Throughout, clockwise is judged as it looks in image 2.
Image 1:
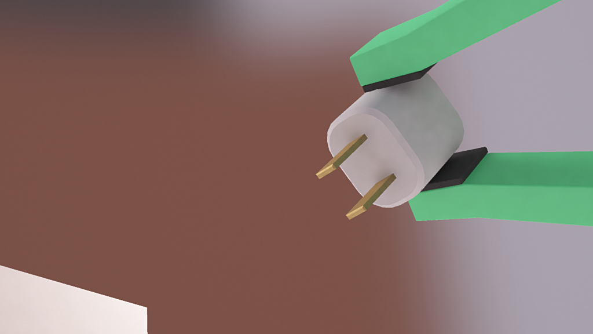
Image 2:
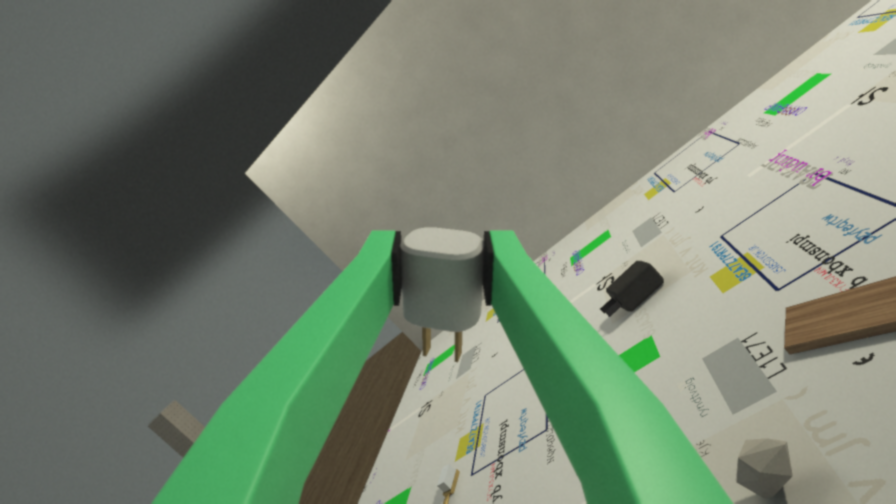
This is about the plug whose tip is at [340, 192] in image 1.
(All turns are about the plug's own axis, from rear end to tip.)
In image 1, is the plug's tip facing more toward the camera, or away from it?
Toward
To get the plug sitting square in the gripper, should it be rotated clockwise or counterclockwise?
Counterclockwise
